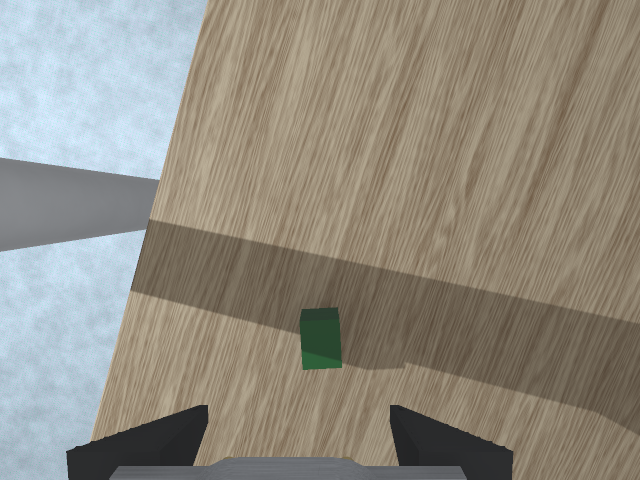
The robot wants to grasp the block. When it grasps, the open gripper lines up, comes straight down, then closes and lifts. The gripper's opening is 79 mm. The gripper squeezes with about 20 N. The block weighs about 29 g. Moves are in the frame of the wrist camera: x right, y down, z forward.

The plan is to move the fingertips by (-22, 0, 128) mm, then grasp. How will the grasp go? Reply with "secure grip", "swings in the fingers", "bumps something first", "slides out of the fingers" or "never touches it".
bumps something first
